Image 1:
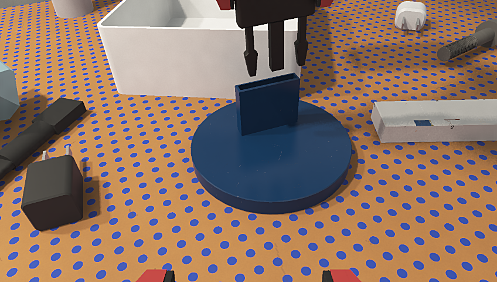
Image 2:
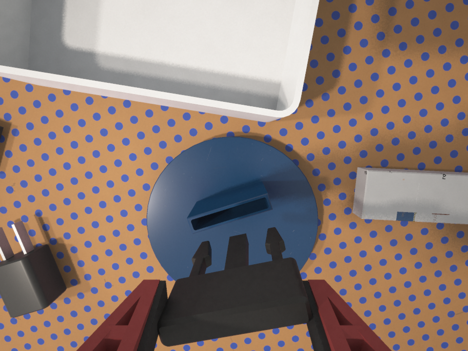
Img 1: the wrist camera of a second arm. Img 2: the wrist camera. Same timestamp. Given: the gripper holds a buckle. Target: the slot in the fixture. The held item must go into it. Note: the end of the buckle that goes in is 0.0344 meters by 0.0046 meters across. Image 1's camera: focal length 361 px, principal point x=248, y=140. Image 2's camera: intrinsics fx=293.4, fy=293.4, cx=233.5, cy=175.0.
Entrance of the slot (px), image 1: x=267, y=81
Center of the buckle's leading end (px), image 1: x=276, y=68
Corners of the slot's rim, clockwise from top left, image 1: x=237, y=85, x=293, y=73, x=297, y=77, x=240, y=90
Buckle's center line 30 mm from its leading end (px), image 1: x=275, y=15
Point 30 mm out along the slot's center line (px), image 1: x=267, y=31
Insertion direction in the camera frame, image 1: [0.03, 0.76, 0.64]
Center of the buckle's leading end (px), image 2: x=239, y=239
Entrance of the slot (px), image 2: x=229, y=214
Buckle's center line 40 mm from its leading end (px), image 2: x=234, y=302
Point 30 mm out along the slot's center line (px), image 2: x=227, y=238
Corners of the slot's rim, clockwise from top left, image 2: x=190, y=220, x=265, y=196, x=269, y=207, x=194, y=230
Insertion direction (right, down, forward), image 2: [0.01, -0.15, 0.99]
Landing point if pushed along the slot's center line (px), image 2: x=239, y=229
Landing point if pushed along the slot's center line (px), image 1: x=276, y=88

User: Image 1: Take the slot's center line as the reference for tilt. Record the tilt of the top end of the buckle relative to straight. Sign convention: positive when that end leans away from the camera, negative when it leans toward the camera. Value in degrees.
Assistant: -4°

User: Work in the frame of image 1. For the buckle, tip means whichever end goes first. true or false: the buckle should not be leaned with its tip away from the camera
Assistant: true

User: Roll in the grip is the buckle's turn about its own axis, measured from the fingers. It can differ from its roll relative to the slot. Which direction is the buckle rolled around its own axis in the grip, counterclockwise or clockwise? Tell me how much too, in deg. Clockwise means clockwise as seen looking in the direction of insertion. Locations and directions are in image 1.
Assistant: Counterclockwise, 14°

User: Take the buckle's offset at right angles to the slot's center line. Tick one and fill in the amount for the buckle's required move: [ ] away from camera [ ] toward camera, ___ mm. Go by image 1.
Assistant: Away from camera, 7 mm

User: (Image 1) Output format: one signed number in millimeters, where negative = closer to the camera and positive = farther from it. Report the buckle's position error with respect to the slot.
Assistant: -7

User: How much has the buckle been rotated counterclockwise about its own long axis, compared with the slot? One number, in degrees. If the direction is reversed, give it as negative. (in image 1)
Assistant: -4

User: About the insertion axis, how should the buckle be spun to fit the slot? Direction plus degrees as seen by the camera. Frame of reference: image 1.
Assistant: CCW 4°

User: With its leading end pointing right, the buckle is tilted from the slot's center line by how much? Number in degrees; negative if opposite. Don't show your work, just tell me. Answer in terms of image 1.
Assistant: 2

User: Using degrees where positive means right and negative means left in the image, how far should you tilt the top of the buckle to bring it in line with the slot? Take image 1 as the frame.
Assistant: 2°

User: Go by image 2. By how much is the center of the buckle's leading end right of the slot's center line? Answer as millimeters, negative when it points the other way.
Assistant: 4
